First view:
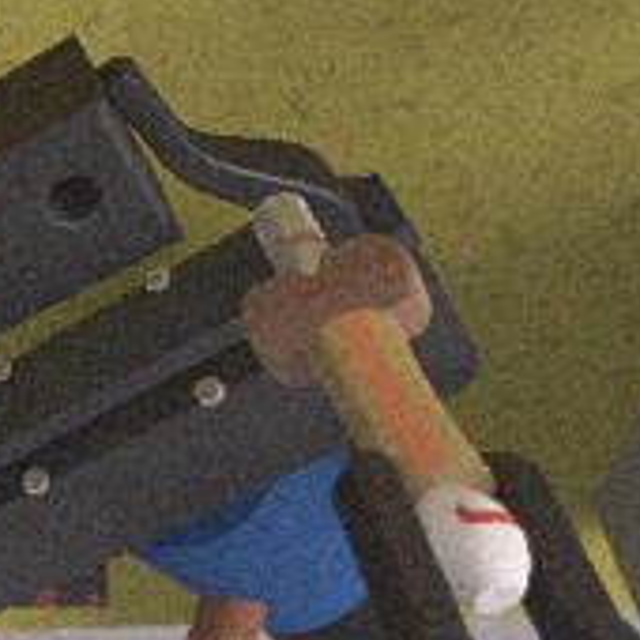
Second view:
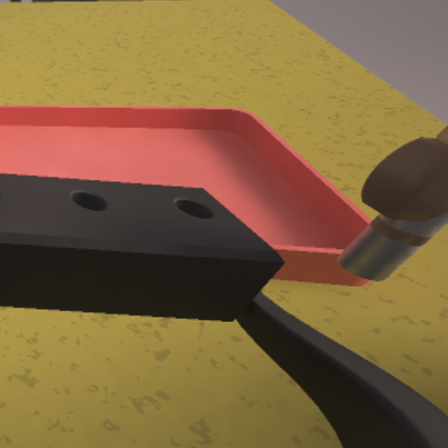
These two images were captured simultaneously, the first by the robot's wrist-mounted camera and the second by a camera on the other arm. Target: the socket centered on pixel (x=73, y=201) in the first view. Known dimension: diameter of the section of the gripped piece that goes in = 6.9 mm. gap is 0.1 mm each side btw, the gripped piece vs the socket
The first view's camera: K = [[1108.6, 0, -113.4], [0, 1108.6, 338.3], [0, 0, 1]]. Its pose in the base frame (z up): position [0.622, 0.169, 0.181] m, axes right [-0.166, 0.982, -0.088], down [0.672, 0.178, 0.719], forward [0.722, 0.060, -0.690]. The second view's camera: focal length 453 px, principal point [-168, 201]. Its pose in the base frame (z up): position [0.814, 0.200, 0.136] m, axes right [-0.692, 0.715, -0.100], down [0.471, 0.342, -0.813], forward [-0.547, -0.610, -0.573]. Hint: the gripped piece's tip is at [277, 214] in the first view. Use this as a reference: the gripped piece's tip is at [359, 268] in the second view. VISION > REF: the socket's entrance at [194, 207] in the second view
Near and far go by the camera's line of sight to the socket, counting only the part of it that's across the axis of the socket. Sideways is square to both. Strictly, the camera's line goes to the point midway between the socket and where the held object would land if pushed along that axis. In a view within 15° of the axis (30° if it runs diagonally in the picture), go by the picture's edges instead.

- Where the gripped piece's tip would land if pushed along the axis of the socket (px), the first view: [277, 213]
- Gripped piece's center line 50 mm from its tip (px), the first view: [450, 516]
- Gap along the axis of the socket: 0.1 mm
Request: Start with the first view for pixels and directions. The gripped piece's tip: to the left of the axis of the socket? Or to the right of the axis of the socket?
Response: Right
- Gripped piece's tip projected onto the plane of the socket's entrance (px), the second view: [359, 269]
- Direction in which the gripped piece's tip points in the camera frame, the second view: [-0.07, 0.81, 0.58]
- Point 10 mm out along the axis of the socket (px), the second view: [220, 168]
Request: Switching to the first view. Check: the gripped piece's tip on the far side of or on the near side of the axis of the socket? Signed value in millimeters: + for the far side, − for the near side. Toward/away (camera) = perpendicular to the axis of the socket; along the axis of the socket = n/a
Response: 15.3
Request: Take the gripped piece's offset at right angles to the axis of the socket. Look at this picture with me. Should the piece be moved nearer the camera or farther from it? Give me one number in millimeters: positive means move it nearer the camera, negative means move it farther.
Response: +15.3 mm
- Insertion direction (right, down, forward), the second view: [-0.07, 0.81, 0.58]
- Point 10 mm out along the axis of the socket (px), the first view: [89, 248]
